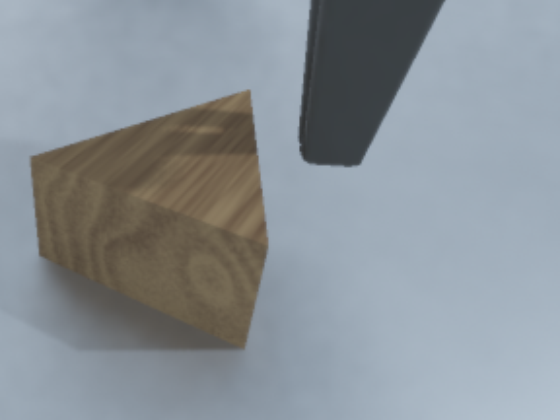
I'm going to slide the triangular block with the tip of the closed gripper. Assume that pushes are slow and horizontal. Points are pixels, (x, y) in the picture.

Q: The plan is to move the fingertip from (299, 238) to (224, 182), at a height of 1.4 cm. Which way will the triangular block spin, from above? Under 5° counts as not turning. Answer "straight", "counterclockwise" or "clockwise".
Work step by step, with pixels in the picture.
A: In the picture, it goes mostly left.
The center of mass is at (177, 206). Projected to the push's height, it's at (176, 216).
The push's line passes above the center of mass.
Pushing left, above the center of mass, turns it counterclockwise.
Answer: counterclockwise
